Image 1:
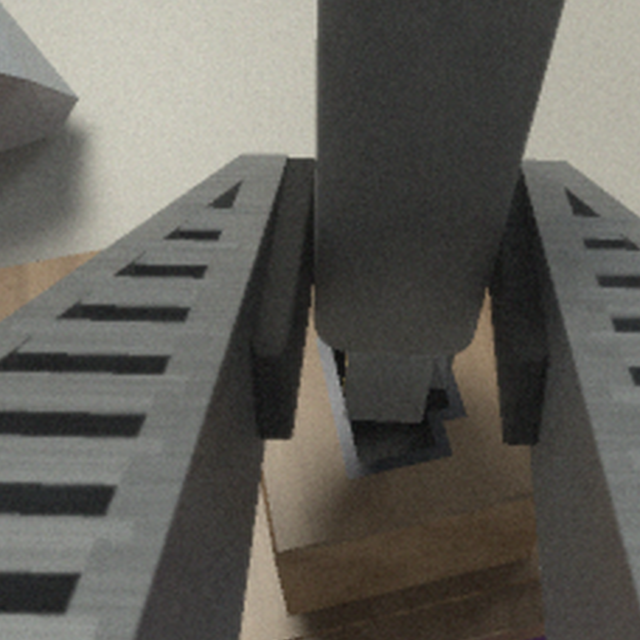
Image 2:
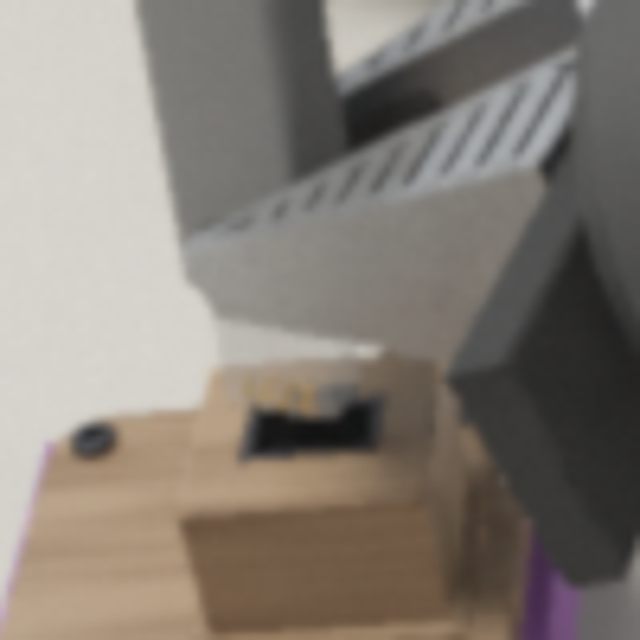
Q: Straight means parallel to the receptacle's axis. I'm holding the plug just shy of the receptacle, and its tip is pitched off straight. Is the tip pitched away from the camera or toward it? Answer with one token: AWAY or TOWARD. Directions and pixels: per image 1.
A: AWAY
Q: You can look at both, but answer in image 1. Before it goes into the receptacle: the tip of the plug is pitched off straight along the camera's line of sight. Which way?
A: Away from the lens
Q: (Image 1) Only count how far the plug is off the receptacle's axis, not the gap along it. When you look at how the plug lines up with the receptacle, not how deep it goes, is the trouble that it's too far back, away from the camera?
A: Yes
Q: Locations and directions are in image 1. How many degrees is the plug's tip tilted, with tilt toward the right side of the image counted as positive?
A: -4°
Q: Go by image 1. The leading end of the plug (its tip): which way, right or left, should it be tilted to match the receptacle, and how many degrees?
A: Right, 4°
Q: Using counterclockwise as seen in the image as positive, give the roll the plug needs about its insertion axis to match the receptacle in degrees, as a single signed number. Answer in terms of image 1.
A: 15
